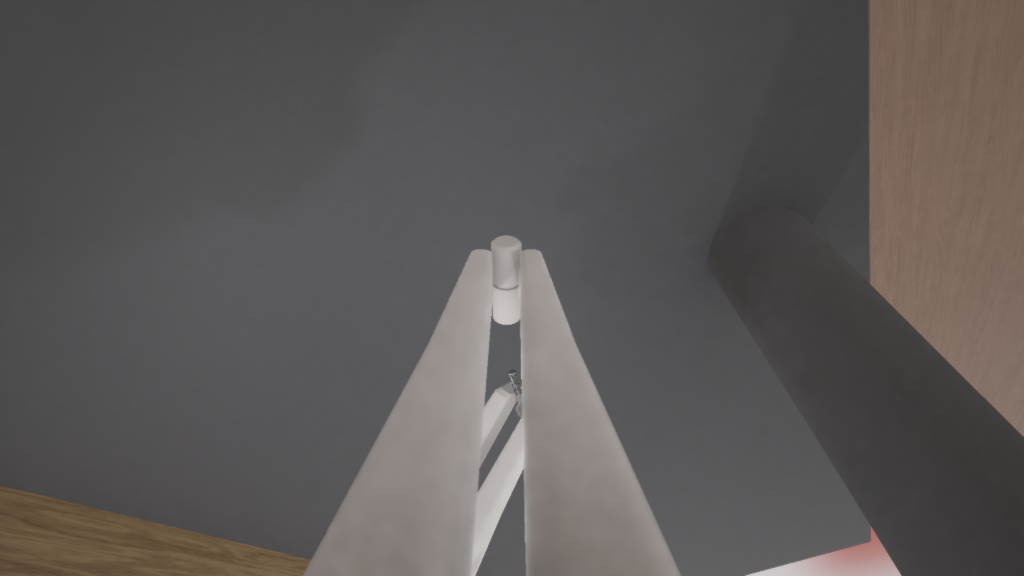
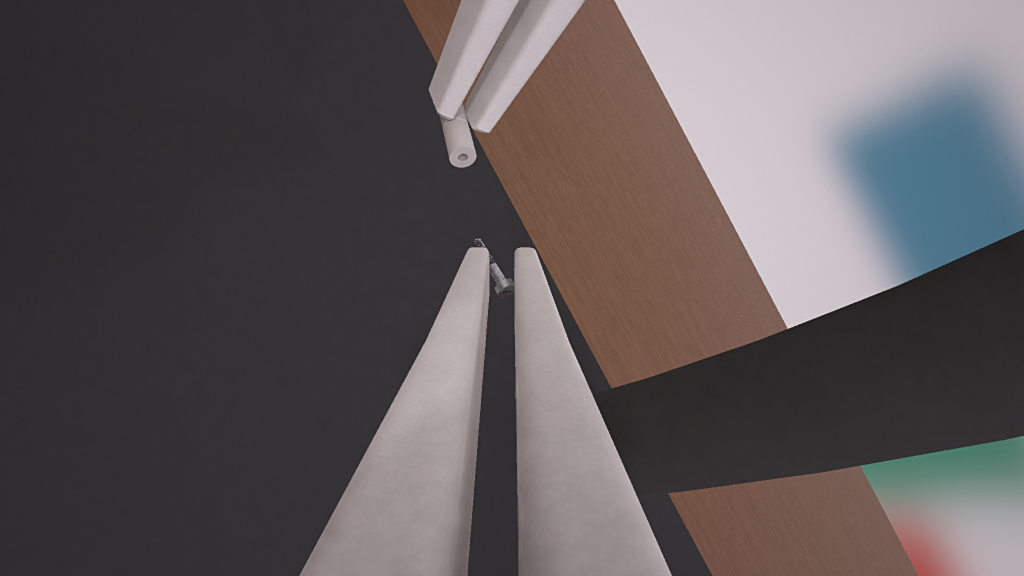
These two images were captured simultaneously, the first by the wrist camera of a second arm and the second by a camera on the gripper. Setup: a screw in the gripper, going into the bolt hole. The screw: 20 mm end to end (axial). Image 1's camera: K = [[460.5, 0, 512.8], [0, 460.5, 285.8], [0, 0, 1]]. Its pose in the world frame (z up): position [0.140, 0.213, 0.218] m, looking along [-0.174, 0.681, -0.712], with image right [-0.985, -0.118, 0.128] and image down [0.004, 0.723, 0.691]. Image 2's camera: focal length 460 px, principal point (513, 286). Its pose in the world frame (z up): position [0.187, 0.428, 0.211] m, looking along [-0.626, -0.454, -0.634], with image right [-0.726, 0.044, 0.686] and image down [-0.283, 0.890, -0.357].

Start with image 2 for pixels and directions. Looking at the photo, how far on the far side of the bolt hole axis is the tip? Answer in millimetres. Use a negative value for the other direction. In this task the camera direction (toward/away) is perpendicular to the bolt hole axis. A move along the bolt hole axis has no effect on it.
5.2

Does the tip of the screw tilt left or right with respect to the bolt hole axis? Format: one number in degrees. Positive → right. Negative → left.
-16

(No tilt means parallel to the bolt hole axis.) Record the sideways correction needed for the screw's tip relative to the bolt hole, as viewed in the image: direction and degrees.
Right, 16°
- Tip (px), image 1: (512, 371)
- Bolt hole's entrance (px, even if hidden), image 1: (506, 315)
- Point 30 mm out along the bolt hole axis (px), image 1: (507, 381)
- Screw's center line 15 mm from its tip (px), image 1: (521, 402)
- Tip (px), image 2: (476, 241)
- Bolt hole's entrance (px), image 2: (463, 157)
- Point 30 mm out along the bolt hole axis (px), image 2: (480, 228)
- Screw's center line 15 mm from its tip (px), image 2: (499, 278)
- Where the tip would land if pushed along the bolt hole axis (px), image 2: (459, 170)
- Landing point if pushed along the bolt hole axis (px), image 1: (512, 306)
